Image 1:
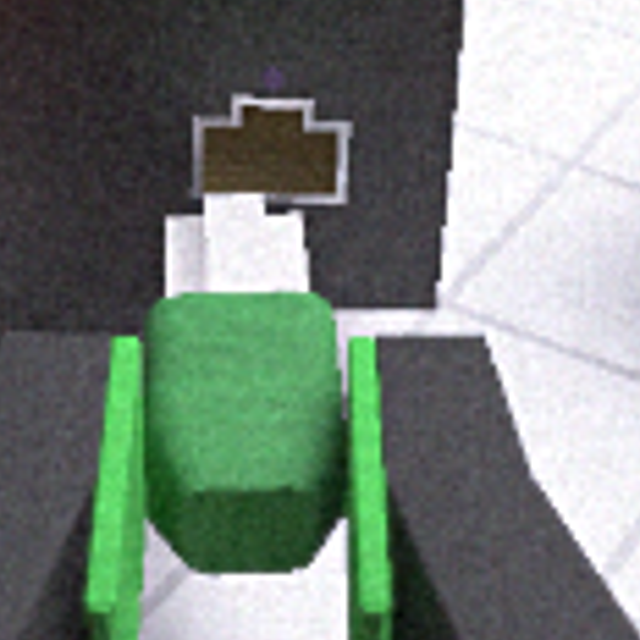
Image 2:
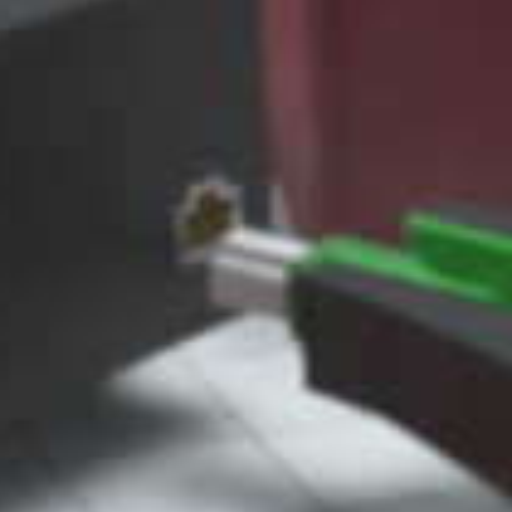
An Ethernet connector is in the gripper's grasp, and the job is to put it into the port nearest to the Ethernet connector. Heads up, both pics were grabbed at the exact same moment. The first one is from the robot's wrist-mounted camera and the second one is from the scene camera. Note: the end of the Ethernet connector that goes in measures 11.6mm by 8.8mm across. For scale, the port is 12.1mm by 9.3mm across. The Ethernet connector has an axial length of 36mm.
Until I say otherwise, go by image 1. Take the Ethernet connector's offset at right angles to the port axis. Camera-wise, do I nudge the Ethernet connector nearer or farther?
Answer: nearer
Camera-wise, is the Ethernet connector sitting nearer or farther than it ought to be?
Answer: farther
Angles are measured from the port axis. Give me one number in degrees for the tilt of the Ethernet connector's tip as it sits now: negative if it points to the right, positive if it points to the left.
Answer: +3°
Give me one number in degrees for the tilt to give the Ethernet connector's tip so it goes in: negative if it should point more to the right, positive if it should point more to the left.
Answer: -3°
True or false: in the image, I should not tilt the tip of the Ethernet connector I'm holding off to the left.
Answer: True
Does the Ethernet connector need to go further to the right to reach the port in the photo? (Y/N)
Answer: Y
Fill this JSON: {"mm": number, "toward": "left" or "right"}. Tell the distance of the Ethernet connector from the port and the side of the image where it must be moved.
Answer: {"mm": 3.0, "toward": "right"}
